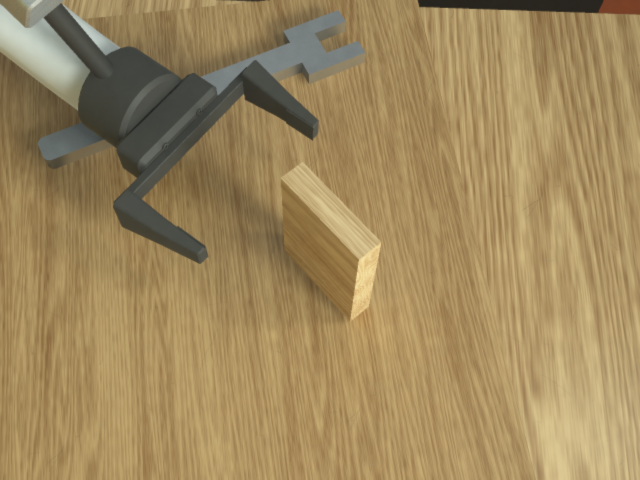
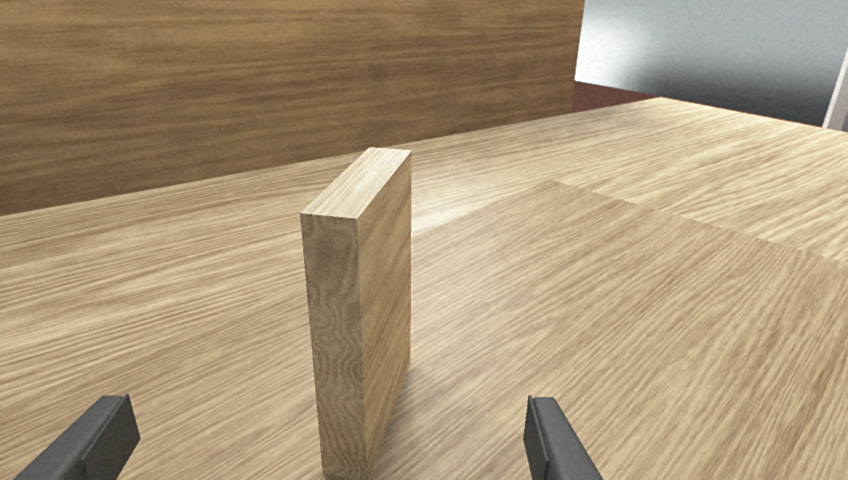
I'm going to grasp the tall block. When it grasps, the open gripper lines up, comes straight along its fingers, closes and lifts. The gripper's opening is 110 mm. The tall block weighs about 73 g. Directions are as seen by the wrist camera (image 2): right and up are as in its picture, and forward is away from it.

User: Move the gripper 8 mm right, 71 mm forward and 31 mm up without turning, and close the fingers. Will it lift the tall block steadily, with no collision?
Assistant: Yes.

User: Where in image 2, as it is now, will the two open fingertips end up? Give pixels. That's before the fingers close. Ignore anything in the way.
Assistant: (244, 284) and (513, 286)

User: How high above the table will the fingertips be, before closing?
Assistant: 49 mm

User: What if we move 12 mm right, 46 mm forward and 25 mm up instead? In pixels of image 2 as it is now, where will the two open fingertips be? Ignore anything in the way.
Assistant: (233, 308) and (535, 310)

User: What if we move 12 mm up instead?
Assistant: (135, 374) and (525, 376)
